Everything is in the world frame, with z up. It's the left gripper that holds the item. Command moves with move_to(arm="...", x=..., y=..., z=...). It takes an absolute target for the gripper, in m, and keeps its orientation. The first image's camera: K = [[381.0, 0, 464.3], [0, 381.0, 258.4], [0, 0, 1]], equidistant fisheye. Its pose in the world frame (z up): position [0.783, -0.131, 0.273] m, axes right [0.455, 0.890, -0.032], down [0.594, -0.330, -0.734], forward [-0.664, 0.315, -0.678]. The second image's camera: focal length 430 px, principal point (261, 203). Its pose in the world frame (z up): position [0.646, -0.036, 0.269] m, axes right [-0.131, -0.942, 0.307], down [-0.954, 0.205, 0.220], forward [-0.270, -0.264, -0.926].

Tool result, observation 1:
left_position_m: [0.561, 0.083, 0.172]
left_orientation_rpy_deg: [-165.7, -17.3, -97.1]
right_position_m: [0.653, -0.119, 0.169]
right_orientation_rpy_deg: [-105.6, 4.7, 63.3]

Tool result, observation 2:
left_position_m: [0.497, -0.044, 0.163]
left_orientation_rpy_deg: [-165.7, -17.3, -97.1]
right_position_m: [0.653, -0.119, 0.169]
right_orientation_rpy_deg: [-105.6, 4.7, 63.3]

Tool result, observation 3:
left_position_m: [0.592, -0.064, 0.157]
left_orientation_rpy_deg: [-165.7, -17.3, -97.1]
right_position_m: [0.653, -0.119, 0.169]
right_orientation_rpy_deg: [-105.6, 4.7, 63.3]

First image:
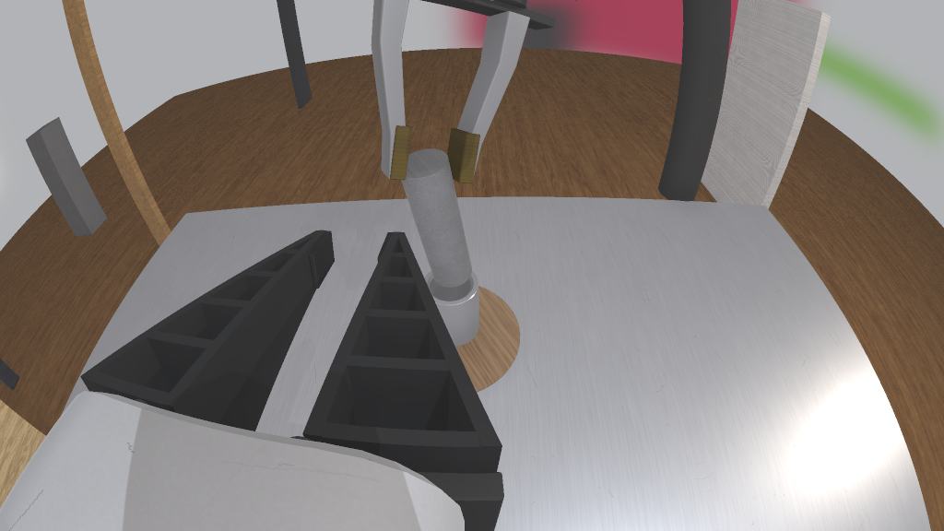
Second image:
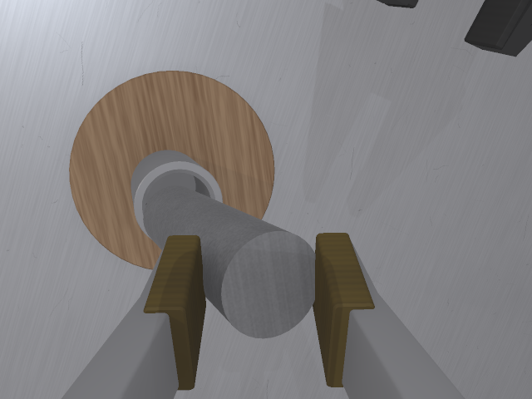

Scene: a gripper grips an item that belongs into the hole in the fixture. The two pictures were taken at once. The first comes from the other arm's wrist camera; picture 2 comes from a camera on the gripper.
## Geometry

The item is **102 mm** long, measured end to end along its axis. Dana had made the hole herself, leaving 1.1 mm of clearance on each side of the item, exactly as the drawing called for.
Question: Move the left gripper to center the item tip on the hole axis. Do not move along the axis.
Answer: move_to(arm="left", x=0.595, y=-0.068, z=0.157)
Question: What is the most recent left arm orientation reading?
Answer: [-165.7, -17.3, -97.1]
